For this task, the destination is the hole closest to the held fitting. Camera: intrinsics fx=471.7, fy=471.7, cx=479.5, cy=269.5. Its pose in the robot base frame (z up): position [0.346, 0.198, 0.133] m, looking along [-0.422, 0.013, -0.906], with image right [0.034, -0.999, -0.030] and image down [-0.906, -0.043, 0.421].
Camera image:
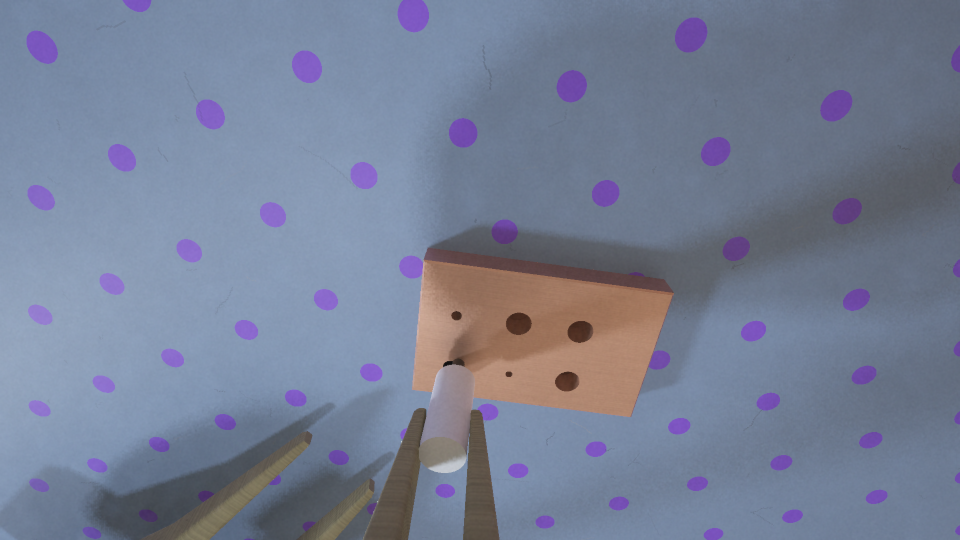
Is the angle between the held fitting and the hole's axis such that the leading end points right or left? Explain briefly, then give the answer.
Leading end at (458, 363)
30 mm back along its center line: (446, 432)
If it were straight, that would be at (450, 433)
The difference has a component of 4.0 px left
At about 3.85 px/mm, that's 4.0 / 3.85 = 1.0 mm
Its rear end leans asin(1.0 / 30) = 2° that way, so its leading end points right
=> right
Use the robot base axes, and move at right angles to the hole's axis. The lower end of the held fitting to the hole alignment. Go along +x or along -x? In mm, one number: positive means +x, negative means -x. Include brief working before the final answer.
Move right ≈ -2.5 mm, along [-0.10, -1.00, 0.00]
Move to the far side ≈ 1.8 mm, along [-1.00, 0.10, 0.00]
x: -2.5 × -0.1 + 1.8 × -1.0 = -1.6 mm
=> -1.6
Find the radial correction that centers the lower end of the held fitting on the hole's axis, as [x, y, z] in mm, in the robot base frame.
[-1.5, 2.7, 0.0]
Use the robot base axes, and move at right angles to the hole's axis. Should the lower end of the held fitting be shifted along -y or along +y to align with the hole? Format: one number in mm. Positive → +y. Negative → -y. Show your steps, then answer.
Move right ≈ -2.5 mm, along [-0.10, -1.00, 0.00]
Move to the far side ≈ 1.8 mm, along [-1.00, 0.10, 0.00]
y: -2.5 × -1.0 + 1.8 × 0.1 = 2.7 mm
=> 2.7
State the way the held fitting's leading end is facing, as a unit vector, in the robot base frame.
[0.00, -0.04, -1.00]
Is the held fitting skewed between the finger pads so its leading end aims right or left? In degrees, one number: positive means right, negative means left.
2
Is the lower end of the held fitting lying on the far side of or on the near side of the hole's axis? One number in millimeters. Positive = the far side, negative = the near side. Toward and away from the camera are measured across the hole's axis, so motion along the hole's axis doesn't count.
-1.8
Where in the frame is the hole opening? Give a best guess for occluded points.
(450, 366)
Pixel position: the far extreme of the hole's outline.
(449, 372)
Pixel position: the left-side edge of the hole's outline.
(442, 365)
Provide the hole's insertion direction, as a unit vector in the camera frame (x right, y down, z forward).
[0.03, -0.42, 0.91]
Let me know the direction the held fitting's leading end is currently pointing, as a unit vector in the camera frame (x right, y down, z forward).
[0.07, -0.42, 0.90]
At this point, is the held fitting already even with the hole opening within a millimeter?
yes
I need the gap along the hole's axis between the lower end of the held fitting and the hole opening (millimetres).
0.2 mm
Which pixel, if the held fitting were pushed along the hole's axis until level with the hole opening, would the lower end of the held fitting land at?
(458, 363)
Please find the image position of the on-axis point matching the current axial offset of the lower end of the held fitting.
(449, 367)
